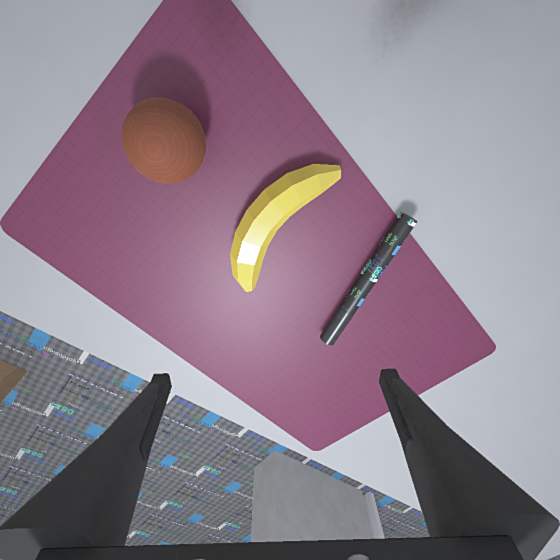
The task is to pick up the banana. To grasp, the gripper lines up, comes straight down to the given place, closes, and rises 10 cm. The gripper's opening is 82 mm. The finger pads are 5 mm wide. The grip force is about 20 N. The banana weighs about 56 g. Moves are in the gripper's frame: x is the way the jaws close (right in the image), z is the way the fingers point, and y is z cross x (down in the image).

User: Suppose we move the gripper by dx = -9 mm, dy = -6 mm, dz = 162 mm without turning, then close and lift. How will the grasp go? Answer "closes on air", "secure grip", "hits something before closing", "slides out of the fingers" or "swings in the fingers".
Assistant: slides out of the fingers
